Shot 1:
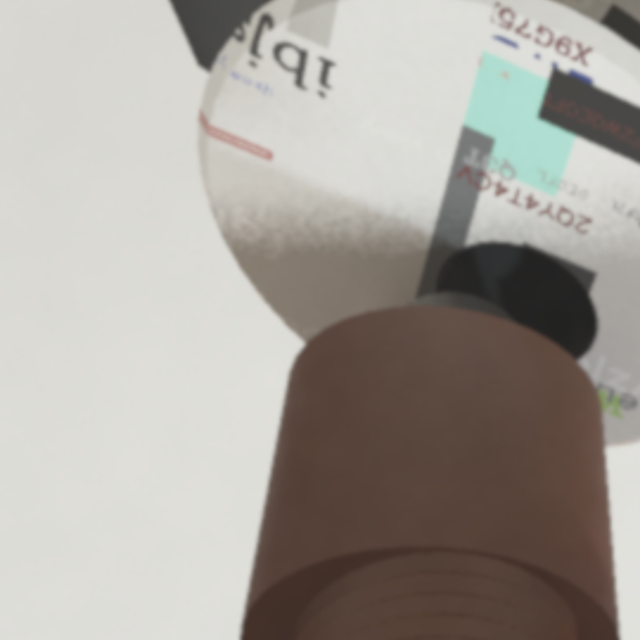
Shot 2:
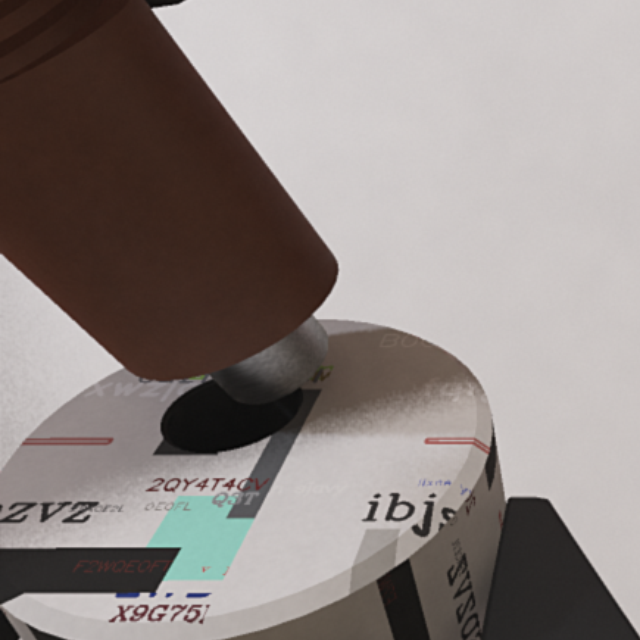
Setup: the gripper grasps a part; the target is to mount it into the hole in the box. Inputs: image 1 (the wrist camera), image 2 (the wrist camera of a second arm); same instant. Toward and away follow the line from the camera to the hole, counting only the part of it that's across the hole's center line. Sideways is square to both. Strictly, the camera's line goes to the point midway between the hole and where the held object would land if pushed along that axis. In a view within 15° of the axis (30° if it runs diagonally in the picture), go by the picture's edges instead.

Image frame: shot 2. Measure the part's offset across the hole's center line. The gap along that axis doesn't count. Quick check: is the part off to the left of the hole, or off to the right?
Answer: It's off to the right.
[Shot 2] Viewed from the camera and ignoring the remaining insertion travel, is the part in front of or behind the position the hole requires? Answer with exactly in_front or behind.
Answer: behind
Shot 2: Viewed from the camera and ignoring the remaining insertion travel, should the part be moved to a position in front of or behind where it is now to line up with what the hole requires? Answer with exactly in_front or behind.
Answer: in_front
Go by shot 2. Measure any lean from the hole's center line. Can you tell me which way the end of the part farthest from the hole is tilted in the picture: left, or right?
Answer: Left
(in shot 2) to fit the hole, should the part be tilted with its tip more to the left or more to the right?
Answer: left
